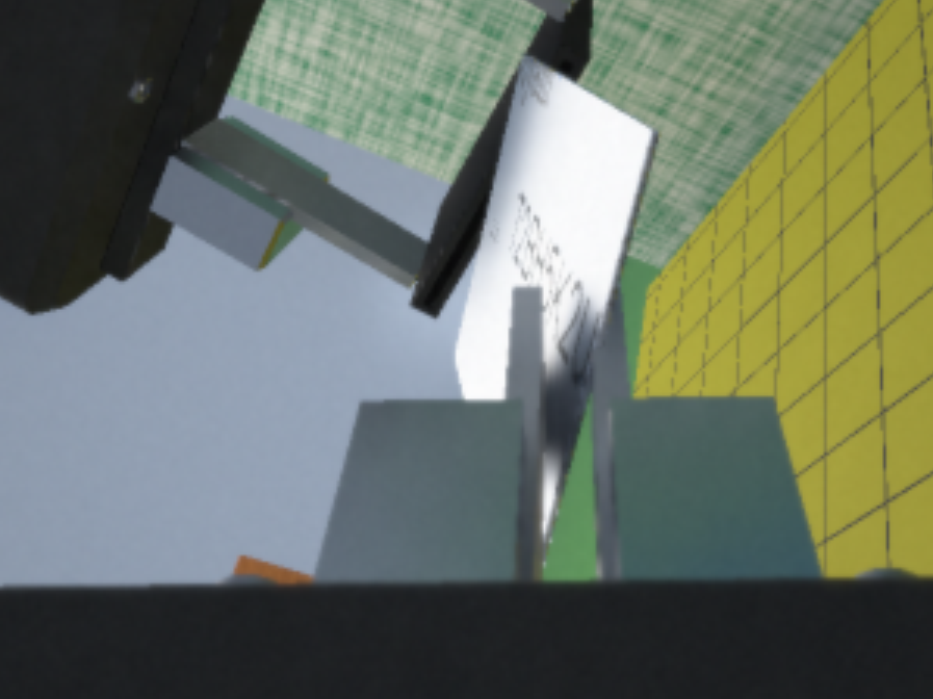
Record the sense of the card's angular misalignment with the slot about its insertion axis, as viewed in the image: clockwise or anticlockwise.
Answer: anticlockwise
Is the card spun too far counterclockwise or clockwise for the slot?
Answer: Counterclockwise
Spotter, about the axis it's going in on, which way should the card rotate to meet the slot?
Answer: Clockwise
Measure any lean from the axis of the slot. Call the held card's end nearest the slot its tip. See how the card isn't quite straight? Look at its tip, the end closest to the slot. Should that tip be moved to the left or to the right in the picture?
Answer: Right
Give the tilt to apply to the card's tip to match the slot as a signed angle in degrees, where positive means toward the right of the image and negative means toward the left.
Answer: +9°
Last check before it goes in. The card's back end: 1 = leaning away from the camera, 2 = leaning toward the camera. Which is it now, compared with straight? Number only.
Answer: 2
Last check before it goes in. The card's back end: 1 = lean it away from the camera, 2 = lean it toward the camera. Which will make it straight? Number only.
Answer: 1
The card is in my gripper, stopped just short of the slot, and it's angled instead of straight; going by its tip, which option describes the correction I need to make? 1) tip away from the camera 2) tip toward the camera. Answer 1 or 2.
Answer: 2
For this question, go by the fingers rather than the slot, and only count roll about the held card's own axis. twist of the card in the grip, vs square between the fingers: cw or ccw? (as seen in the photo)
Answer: cw
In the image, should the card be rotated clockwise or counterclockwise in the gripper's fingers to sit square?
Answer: counterclockwise
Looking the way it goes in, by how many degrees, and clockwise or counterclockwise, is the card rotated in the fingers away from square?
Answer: It's rotated 15° clockwise away from square.
